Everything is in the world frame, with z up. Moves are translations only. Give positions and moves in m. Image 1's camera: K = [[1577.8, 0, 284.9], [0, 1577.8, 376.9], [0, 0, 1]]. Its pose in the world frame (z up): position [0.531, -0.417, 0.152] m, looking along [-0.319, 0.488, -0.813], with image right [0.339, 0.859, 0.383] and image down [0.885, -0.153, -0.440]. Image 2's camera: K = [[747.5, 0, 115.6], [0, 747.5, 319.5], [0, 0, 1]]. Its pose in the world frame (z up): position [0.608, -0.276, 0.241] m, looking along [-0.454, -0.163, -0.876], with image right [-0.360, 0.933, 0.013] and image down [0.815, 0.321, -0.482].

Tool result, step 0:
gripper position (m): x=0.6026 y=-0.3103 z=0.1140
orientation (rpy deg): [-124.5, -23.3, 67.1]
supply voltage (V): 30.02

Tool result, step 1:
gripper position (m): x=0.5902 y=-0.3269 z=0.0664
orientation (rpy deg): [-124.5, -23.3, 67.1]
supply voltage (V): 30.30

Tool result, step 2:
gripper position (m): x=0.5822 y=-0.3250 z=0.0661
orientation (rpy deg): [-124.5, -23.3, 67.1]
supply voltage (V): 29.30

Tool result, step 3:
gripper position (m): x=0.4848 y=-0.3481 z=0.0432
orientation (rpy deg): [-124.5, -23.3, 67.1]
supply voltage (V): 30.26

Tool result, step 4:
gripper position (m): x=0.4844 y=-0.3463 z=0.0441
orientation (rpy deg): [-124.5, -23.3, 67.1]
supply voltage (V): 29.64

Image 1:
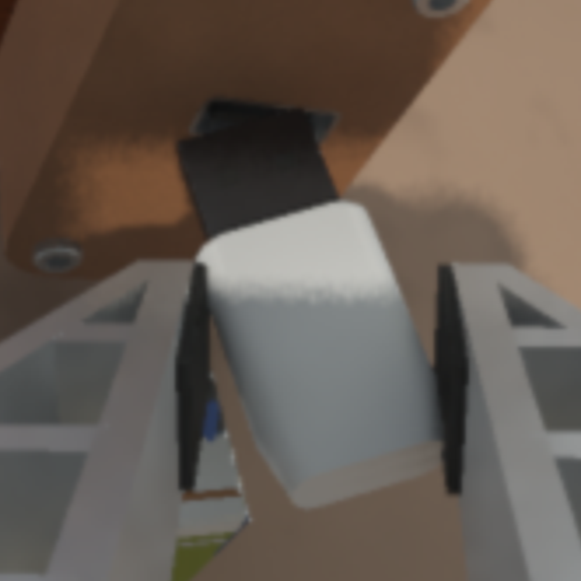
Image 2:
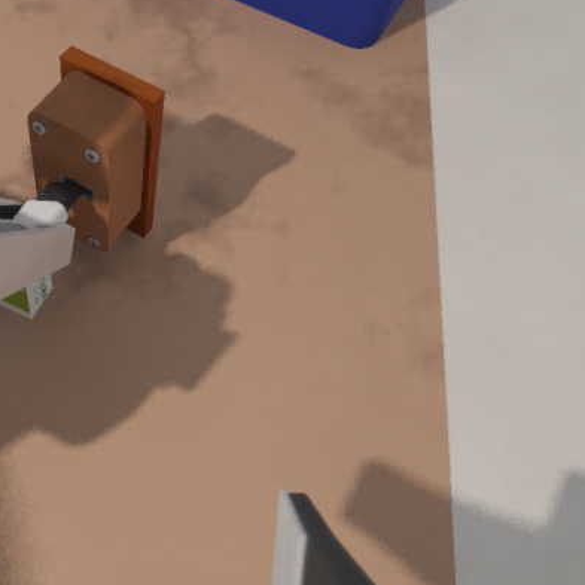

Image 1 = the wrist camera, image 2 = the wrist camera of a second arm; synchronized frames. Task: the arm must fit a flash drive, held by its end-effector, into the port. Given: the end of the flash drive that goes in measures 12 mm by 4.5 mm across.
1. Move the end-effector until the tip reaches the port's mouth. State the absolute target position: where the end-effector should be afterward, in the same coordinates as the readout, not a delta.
x=0.4827 y=-0.3428 z=0.0435

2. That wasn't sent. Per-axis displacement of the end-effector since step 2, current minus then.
x=-0.0978 y=-0.0213 z=-0.0220

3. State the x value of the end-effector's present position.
0.4844
